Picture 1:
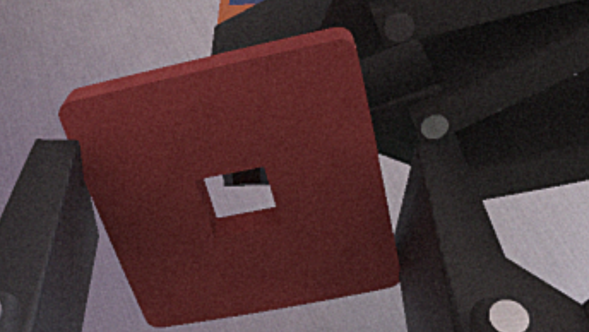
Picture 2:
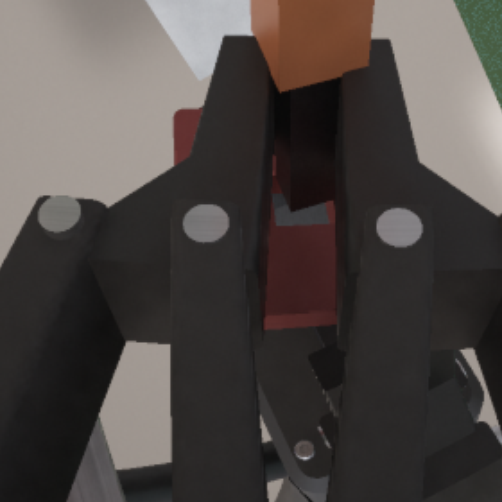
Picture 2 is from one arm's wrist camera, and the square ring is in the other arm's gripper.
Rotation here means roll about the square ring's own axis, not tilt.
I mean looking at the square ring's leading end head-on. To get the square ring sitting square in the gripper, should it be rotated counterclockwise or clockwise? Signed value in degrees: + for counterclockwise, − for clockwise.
15
